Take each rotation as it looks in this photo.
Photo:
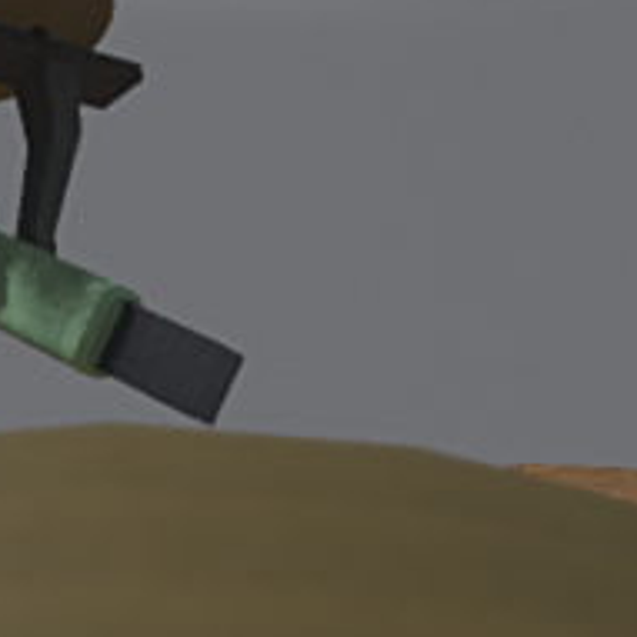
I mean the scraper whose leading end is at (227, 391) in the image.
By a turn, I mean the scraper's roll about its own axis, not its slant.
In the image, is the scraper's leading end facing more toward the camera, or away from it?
Toward

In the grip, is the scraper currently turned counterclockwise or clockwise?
Clockwise
